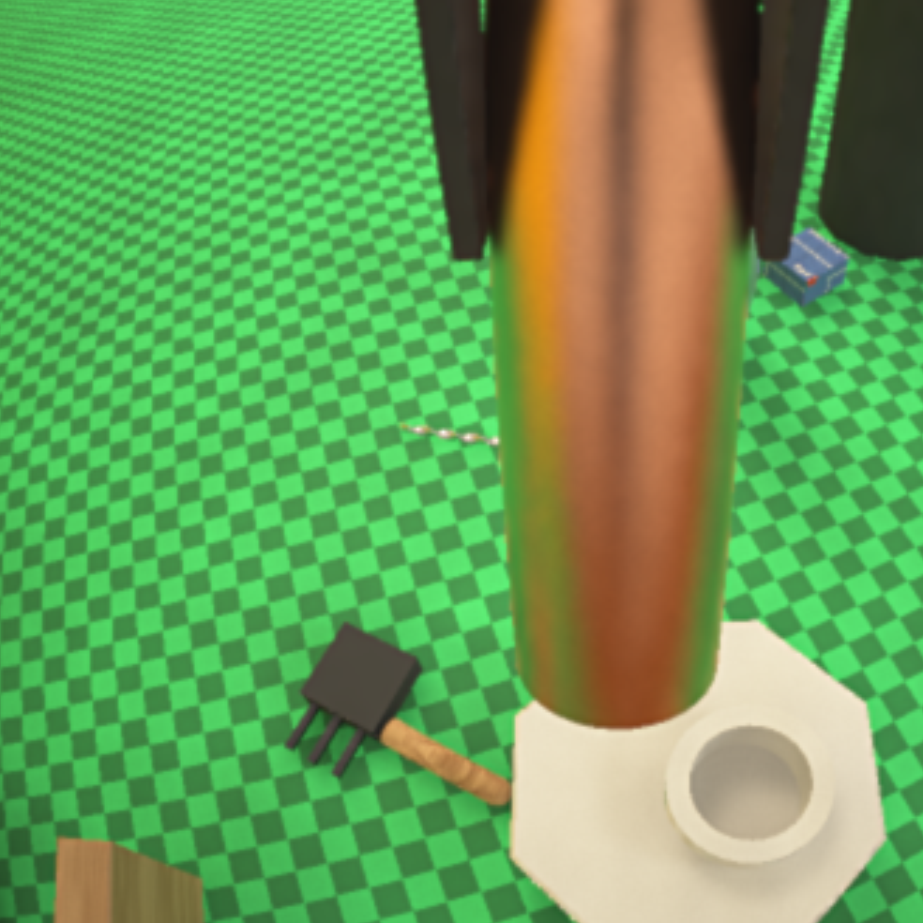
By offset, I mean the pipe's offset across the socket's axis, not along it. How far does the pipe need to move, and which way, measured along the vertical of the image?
5 mm toward the top
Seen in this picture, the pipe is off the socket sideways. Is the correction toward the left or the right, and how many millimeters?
Toward the right, 30 mm
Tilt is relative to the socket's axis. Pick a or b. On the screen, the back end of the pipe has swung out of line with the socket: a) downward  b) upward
b
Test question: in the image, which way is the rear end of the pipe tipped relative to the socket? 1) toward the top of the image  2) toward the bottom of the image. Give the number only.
1
